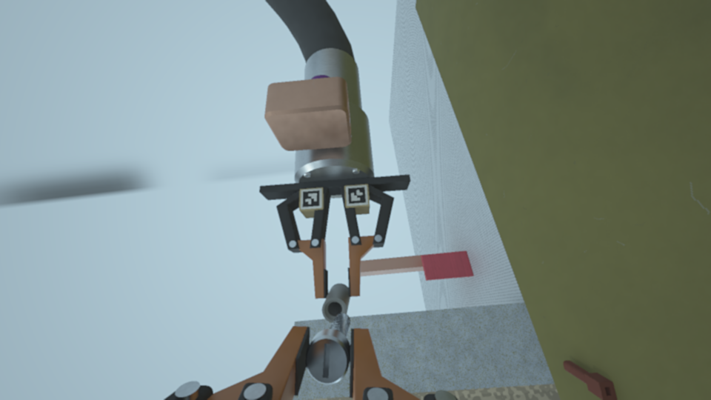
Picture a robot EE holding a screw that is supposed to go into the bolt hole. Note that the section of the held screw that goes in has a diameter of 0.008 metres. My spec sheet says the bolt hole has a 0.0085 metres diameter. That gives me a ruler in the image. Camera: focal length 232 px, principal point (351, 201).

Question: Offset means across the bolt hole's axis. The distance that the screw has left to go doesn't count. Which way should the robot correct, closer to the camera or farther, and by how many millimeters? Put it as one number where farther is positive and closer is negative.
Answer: +4.7 mm
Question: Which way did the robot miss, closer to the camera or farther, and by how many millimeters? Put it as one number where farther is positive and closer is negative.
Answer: -4.7 mm
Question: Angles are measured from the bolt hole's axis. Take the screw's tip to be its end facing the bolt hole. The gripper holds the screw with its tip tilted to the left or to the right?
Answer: The tip is tilted to the right.
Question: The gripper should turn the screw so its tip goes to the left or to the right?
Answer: So the tip goes to the left.
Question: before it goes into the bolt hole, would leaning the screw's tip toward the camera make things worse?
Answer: no
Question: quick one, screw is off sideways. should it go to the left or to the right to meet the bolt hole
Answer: to the left
